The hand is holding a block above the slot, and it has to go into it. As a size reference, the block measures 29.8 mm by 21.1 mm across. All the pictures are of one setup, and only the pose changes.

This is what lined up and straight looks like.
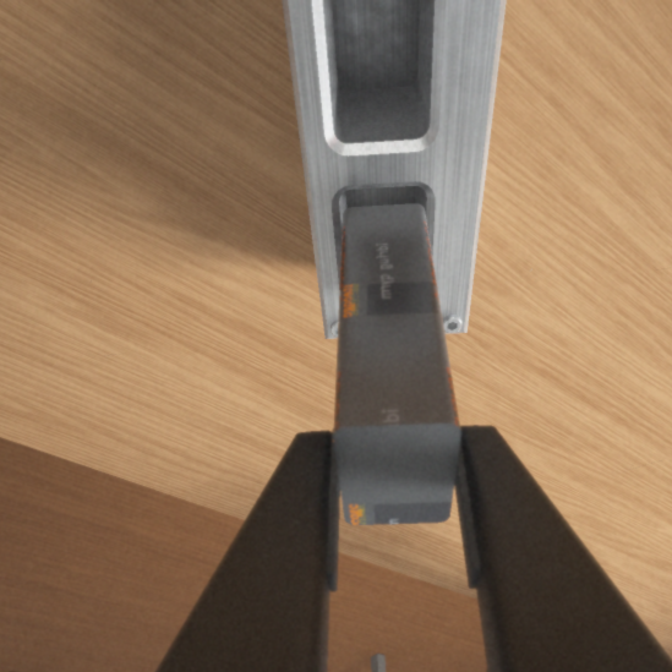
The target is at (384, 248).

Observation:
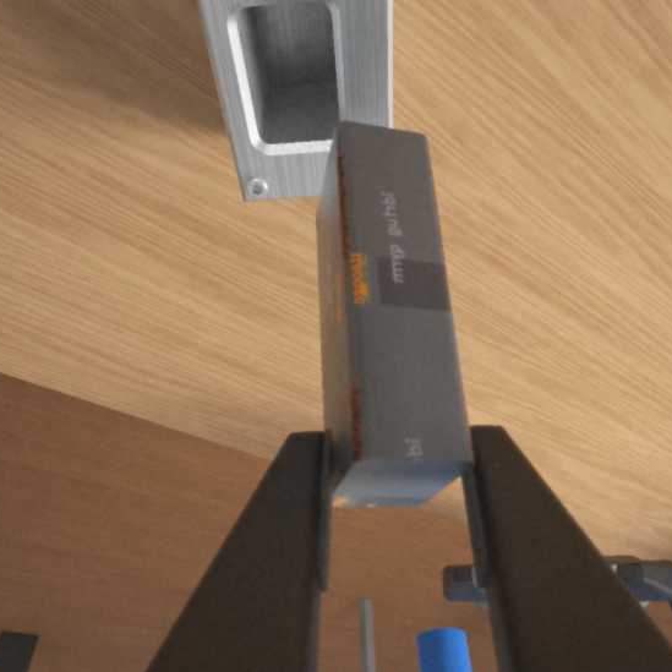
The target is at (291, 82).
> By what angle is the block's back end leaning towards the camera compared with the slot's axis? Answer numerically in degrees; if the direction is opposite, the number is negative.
-15
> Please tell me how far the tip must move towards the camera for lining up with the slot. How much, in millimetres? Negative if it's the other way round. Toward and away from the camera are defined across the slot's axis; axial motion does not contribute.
9
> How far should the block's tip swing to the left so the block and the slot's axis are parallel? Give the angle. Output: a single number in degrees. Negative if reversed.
-2
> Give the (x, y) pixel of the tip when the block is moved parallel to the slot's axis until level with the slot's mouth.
(362, 120)
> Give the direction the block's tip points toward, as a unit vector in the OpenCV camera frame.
[-0.06, -0.93, 0.36]
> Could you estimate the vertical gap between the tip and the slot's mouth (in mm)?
32 mm

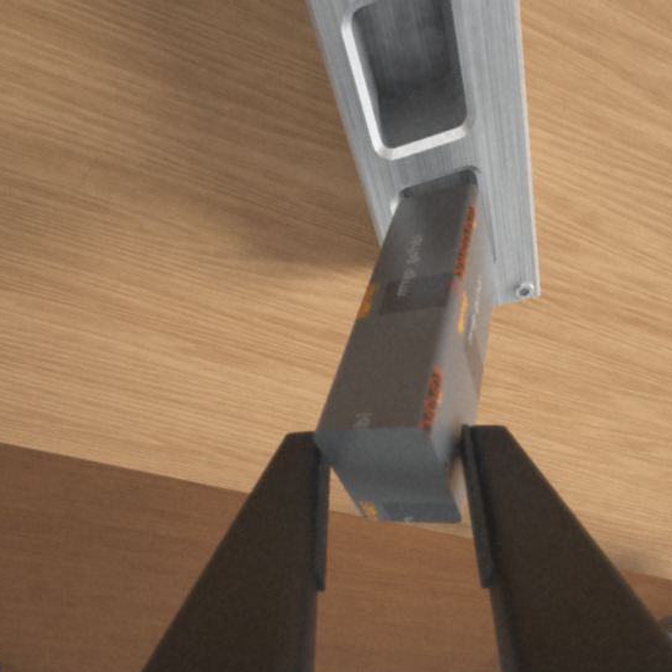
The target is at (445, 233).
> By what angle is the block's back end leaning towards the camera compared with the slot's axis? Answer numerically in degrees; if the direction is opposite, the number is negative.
0
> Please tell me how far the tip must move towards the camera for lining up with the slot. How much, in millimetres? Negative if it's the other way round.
-9
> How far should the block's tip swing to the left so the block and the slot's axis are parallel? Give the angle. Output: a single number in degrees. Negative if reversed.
14
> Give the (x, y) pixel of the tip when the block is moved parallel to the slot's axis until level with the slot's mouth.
(440, 206)
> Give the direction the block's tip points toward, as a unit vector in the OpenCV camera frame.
[0.24, -0.78, 0.58]
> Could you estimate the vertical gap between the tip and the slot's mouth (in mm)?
21 mm

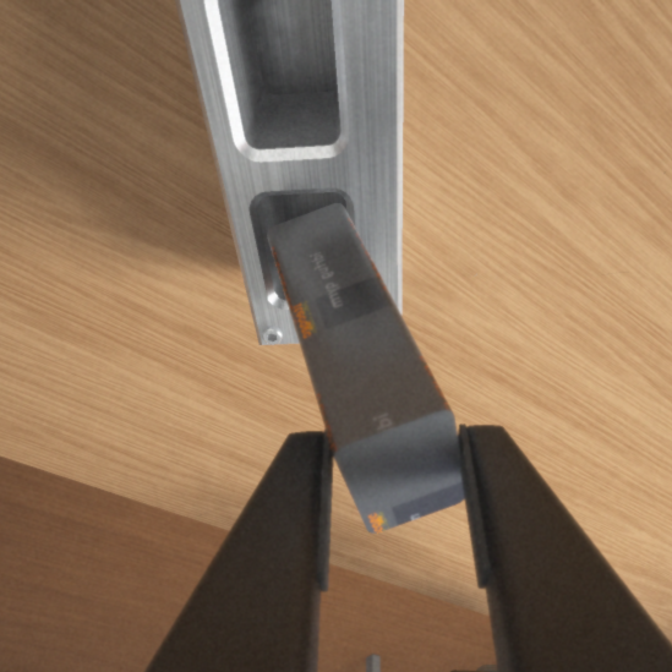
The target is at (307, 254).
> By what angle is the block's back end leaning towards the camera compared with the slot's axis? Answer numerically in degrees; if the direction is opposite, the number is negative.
3
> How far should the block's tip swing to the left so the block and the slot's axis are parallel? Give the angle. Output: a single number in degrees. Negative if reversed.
-15
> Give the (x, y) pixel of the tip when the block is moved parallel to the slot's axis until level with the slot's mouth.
(321, 255)
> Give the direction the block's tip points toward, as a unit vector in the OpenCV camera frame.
[-0.25, -0.72, 0.64]
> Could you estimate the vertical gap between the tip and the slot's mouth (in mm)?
5 mm

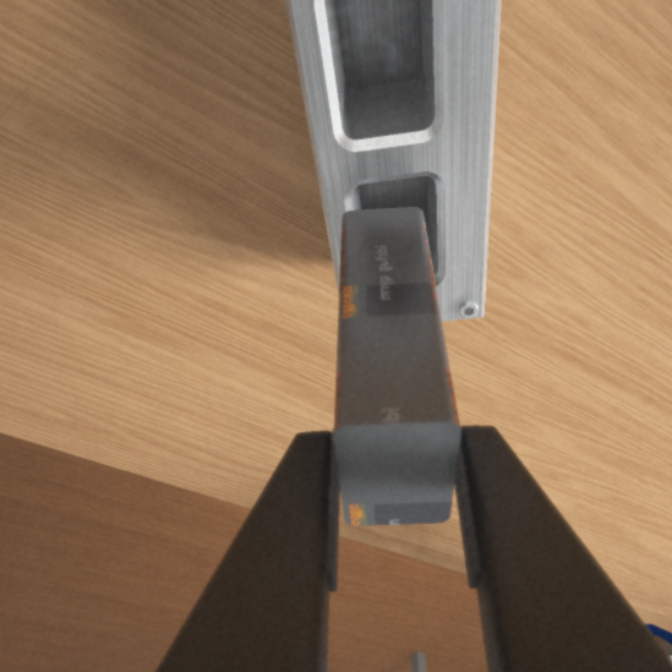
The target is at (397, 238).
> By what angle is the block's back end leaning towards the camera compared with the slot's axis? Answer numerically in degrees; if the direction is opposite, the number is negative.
1
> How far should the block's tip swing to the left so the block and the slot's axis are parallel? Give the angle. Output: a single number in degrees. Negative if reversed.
0
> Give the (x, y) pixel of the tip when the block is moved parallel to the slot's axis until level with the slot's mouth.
(382, 239)
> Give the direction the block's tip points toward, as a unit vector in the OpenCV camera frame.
[0.00, -0.75, 0.67]
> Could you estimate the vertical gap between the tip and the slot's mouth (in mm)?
12 mm

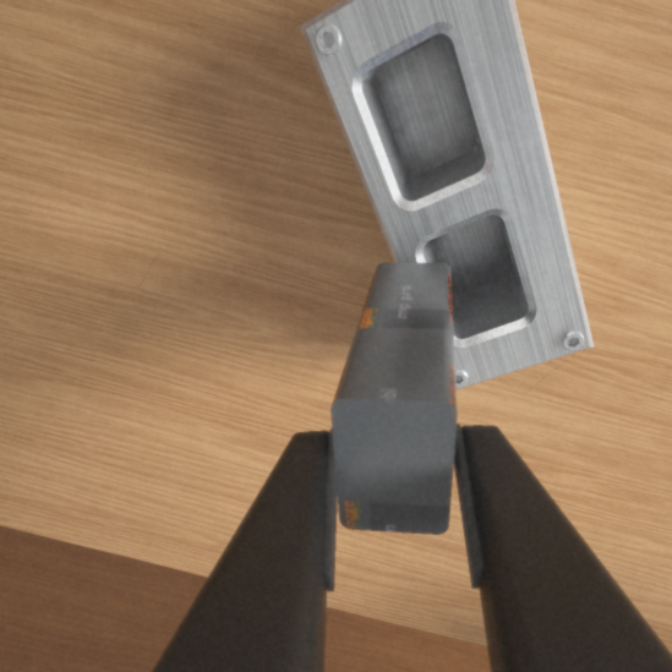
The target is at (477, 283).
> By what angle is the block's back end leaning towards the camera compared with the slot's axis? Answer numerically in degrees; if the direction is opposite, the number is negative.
1
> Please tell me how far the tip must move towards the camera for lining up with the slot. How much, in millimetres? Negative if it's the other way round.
6
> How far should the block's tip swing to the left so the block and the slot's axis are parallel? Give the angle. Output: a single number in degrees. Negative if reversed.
1
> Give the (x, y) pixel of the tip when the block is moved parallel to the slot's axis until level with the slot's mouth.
(412, 309)
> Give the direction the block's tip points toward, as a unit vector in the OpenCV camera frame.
[0.13, -0.56, 0.81]
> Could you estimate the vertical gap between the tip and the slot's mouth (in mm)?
4 mm
